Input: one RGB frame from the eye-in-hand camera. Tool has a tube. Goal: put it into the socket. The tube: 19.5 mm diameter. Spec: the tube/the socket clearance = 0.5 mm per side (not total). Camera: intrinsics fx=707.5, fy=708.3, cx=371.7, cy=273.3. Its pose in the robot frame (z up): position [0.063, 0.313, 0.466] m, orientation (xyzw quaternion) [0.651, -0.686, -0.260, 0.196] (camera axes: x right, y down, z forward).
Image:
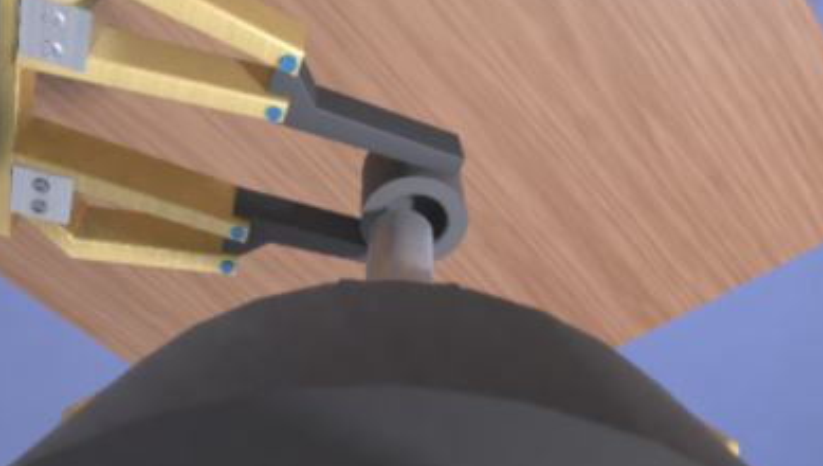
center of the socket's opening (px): (414, 223)
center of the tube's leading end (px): (400, 235)
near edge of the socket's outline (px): (412, 195)
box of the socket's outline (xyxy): [381, 195, 447, 249]
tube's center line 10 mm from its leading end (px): (400, 254)
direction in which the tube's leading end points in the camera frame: [0.05, -0.63, 0.78]
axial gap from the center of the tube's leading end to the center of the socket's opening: 0.0026 m
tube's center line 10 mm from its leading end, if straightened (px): (401, 254)
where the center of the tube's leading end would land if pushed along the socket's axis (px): (400, 230)
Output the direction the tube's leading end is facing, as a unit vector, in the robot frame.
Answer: [0.02, 0.01, -1.00]
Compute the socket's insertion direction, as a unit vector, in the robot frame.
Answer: [0.03, 0.06, -1.00]
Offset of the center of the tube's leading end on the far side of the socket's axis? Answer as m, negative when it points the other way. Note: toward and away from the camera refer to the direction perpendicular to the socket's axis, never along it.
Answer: 0.0023
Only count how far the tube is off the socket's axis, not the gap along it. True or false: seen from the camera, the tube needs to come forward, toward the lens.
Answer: True
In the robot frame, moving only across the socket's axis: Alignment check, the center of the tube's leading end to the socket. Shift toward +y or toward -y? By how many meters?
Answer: 0.0044 m -y
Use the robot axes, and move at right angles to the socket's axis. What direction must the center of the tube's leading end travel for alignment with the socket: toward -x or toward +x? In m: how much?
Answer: 0.0024 m +x
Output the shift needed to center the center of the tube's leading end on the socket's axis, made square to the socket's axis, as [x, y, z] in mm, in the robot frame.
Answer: [2.4, -4.4, -0.2]
